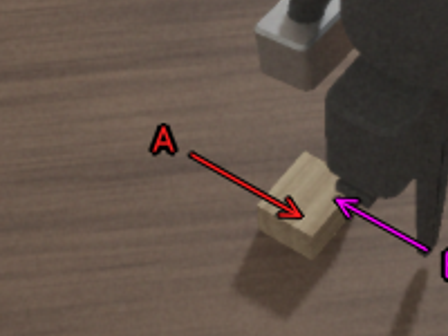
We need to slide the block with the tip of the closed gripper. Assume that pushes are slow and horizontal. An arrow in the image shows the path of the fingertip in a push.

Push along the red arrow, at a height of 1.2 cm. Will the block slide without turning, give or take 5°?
No.
